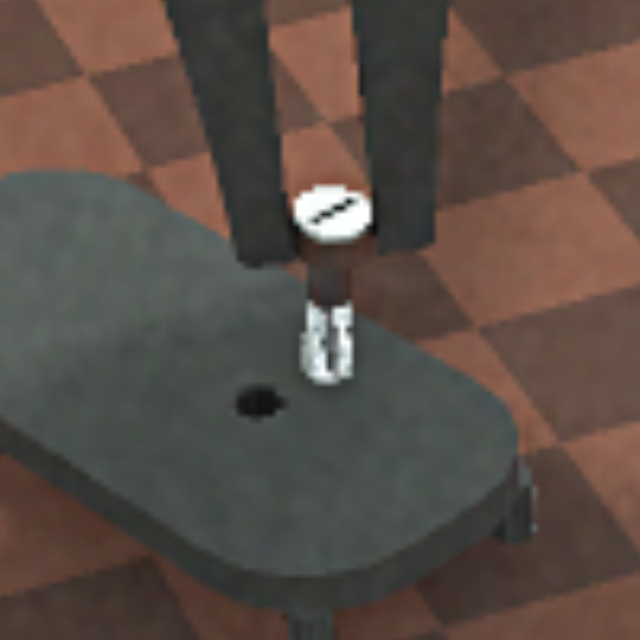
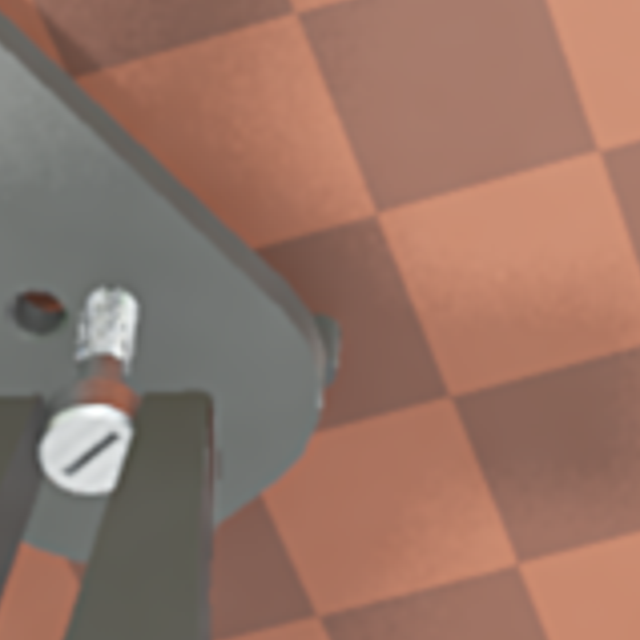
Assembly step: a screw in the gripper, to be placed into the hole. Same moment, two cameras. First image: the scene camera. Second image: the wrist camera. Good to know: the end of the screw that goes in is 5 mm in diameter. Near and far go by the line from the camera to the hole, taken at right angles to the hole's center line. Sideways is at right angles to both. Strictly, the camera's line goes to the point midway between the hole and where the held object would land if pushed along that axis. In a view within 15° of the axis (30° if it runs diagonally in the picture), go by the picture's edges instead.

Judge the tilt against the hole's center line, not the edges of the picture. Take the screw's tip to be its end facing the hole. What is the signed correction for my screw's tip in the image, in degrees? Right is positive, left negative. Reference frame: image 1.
7°
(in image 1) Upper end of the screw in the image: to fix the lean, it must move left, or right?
left
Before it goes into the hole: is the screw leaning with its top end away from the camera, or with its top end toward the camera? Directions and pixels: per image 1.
toward
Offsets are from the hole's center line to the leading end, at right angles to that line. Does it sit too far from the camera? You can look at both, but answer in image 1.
Yes.
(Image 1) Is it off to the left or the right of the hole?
right
